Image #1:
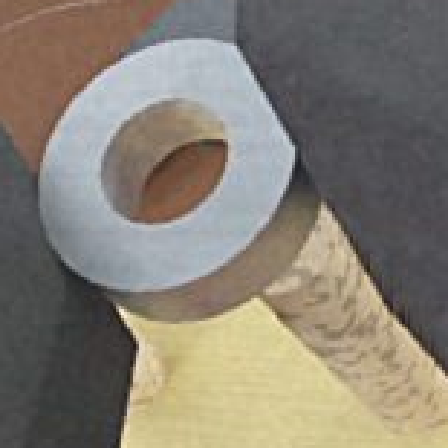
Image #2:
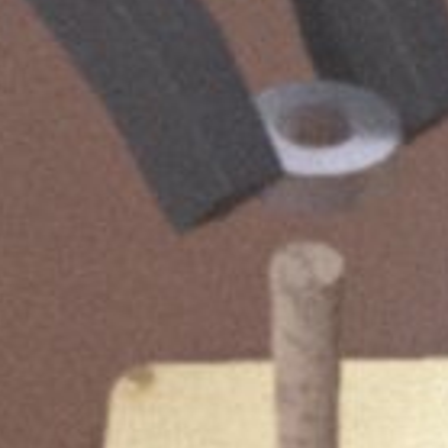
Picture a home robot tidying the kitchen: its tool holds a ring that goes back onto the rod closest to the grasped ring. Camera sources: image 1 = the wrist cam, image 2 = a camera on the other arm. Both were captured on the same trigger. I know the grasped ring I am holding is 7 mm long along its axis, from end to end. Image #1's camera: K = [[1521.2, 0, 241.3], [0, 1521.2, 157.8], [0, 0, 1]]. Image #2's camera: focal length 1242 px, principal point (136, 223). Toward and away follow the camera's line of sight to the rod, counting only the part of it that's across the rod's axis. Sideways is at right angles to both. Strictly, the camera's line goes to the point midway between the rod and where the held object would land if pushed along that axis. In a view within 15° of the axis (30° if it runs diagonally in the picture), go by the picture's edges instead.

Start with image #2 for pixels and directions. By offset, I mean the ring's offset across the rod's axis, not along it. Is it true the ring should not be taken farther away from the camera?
Yes
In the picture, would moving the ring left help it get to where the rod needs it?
Yes
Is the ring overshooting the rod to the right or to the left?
right
